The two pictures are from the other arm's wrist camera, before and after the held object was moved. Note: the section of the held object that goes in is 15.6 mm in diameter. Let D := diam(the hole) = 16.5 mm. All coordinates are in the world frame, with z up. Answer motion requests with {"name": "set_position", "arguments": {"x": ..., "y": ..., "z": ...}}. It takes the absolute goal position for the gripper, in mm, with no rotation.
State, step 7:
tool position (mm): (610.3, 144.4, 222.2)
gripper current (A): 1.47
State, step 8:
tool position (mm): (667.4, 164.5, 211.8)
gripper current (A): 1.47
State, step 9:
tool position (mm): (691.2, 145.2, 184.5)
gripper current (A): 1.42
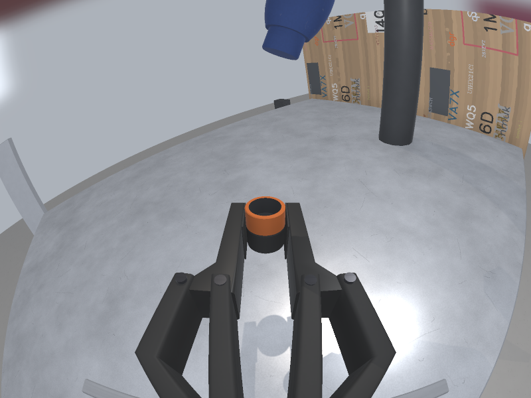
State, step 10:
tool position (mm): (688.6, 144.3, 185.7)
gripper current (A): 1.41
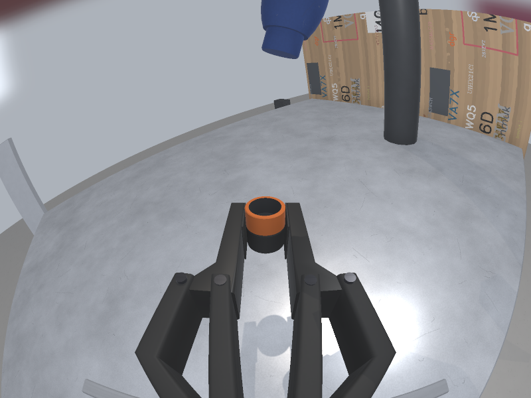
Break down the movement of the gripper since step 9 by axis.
(-2.6, -0.9, 1.2)
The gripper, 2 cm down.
{"name": "set_position", "arguments": {"x": 688.6, "y": 144.3, "z": 165.7}}
